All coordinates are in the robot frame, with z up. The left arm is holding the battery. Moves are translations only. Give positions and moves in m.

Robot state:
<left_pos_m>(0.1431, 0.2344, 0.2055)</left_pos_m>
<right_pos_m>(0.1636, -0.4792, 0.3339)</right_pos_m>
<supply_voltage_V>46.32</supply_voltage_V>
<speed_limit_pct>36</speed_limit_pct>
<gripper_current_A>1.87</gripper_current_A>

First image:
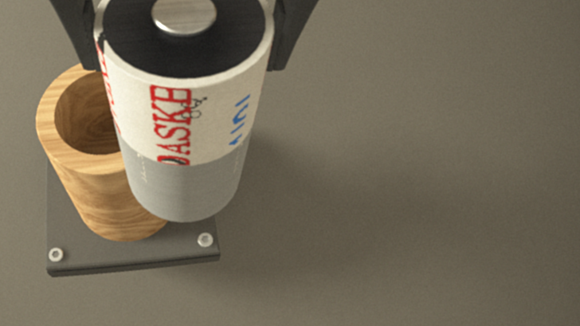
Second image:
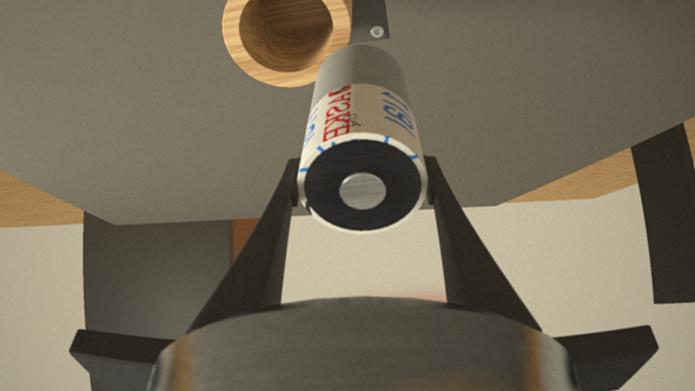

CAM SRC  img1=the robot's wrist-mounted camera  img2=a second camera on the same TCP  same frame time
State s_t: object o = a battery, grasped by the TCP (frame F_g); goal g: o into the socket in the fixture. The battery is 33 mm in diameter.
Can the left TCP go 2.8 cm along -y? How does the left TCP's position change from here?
(0.0000, -0.0280, 0.0000)
